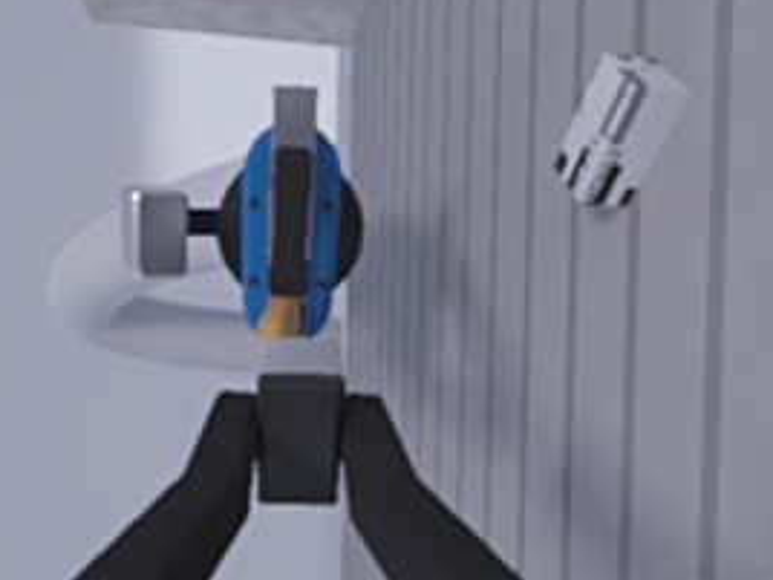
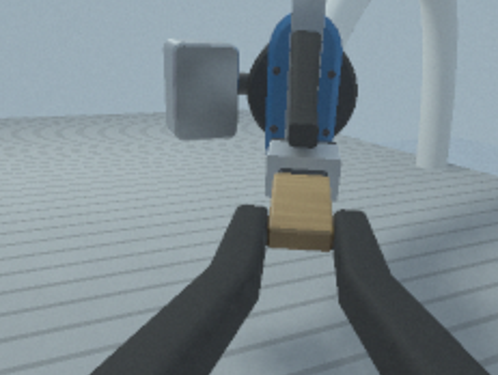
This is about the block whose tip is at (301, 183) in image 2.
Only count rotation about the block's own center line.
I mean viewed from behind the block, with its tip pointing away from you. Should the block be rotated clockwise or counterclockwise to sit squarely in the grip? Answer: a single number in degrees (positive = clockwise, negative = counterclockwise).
-1
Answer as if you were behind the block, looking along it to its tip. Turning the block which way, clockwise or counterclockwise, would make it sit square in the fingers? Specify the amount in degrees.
1 degree counterclockwise
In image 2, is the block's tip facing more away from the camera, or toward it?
Away
